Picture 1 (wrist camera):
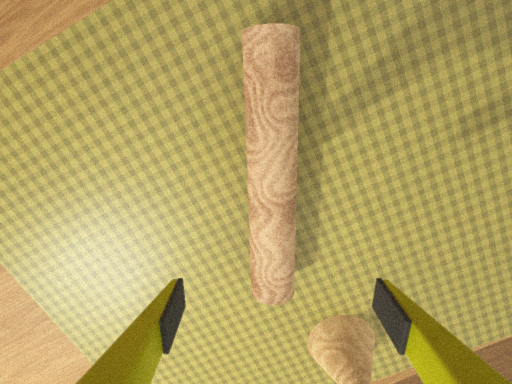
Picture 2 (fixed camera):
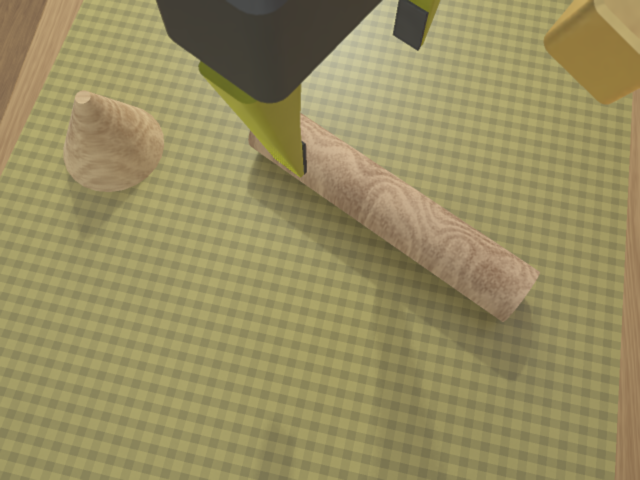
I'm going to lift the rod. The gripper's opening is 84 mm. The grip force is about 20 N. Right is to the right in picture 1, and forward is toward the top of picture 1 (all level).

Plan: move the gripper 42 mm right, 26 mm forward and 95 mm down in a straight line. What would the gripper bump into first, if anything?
The rod
